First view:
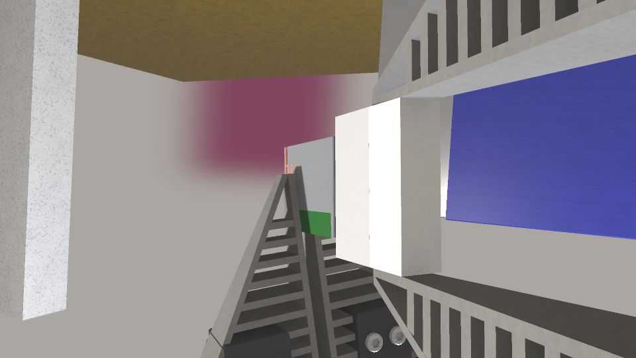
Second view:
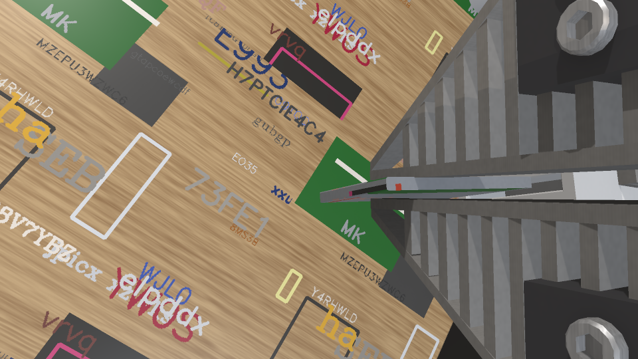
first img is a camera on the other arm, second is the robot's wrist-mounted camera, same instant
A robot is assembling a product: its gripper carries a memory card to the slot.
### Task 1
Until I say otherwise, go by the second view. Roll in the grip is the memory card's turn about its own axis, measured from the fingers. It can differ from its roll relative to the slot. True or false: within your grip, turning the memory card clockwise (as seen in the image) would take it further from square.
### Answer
False
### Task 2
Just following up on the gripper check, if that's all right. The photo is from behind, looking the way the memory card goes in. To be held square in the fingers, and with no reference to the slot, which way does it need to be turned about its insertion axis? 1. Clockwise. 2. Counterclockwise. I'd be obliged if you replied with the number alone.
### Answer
1
